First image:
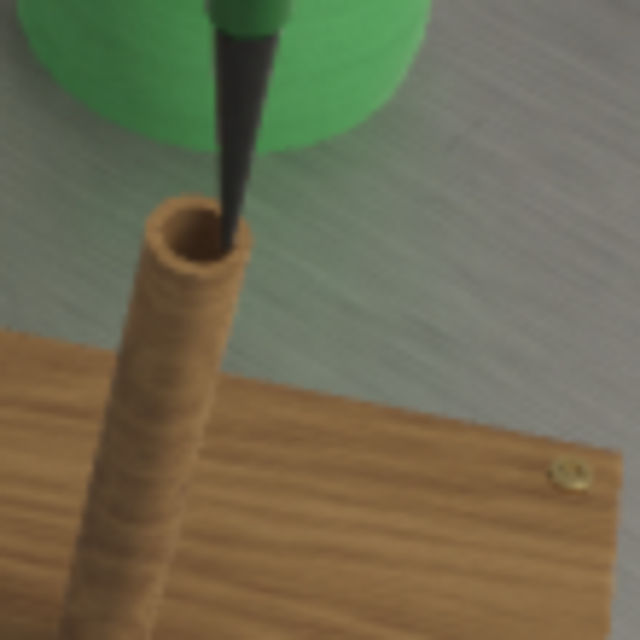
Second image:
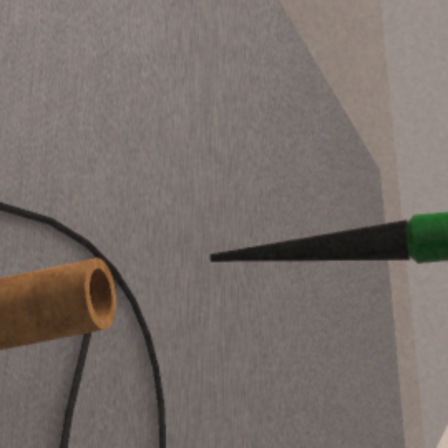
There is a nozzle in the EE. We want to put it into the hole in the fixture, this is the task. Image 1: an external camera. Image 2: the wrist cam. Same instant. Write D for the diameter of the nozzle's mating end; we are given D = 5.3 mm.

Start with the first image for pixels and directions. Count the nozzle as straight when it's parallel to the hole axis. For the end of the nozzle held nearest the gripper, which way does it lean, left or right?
left
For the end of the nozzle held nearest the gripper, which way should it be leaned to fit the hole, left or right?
right
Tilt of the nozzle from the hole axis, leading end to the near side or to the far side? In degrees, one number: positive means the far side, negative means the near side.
+5
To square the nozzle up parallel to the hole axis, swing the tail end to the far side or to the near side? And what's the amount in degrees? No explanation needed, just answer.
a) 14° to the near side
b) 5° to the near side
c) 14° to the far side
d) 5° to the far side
d
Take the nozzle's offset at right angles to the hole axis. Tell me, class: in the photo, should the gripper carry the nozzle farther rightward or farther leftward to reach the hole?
It should carry it farther leftward.
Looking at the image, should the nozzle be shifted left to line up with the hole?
Yes
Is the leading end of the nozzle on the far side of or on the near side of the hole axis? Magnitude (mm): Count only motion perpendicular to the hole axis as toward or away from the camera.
Near side, 10.6 mm
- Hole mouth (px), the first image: (198, 235)
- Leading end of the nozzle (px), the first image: (227, 243)
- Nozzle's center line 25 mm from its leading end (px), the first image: (246, 31)
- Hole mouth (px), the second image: (100, 293)
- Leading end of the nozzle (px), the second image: (211, 257)
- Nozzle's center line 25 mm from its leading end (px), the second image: (394, 241)
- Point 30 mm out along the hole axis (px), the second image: (327, 248)
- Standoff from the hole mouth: 11.3 mm
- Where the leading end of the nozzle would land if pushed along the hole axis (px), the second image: (132, 273)
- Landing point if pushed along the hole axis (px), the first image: (205, 334)
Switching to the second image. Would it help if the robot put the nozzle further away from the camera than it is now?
No
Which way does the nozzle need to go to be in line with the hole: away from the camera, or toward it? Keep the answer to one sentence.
It needs to go toward the camera.
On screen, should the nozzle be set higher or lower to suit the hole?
lower
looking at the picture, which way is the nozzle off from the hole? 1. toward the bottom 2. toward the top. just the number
2
